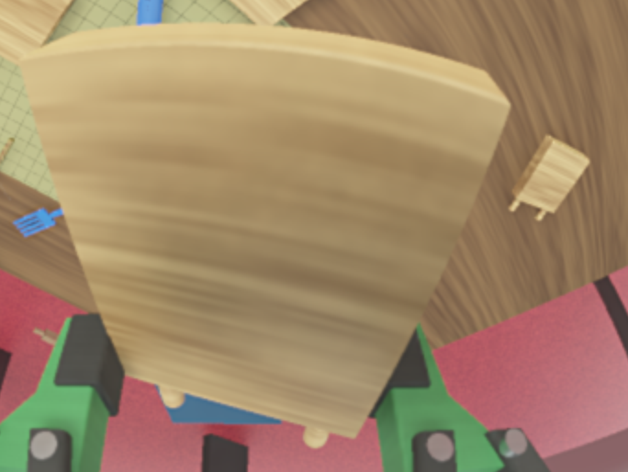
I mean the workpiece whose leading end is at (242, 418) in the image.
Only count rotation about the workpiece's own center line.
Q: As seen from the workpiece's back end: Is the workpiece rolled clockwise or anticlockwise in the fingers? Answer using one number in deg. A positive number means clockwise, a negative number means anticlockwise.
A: 17

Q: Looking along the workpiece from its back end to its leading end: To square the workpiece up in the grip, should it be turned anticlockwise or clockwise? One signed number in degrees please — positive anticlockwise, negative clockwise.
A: 17
